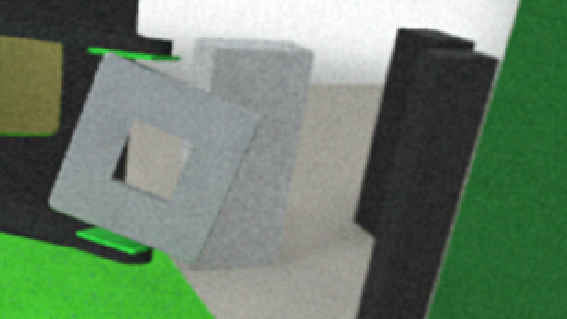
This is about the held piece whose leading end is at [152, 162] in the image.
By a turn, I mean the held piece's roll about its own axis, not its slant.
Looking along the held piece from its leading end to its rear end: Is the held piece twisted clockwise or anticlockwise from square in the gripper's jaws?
Clockwise

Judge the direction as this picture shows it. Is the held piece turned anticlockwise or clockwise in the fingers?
Clockwise
